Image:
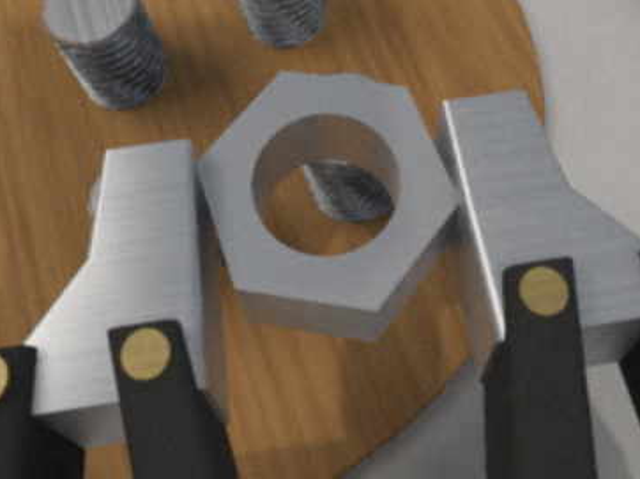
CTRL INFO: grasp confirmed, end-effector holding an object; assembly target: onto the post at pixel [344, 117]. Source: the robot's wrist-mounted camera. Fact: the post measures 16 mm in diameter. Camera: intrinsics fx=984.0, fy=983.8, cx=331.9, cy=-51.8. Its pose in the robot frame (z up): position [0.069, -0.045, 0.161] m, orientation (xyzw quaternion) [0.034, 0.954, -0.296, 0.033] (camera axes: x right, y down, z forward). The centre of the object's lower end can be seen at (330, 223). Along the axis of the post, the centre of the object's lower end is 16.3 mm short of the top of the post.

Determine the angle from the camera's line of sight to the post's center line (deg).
24.9°
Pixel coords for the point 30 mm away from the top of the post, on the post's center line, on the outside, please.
(326, 13)
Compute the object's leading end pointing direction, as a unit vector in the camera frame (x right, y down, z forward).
[0.03, 0.57, 0.82]
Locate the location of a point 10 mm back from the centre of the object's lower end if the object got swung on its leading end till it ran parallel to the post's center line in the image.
(322, 194)
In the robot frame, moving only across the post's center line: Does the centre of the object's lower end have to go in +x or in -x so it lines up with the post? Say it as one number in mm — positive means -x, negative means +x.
1.6
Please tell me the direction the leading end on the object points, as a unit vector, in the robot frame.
[0.05, 0.00, -1.00]
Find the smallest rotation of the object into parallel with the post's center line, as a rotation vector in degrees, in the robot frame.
[0, 3, 0]
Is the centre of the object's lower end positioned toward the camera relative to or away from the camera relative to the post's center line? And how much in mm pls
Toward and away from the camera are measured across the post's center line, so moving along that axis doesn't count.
toward, 20.9 mm
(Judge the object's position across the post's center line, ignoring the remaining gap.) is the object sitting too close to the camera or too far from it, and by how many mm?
too close to the camera, 20.9 mm
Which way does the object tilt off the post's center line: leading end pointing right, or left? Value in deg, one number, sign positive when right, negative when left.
-2.9
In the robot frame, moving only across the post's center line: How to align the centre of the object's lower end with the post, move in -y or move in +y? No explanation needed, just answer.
-y
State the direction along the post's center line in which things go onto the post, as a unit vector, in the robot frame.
[0.00, 0.00, -1.00]
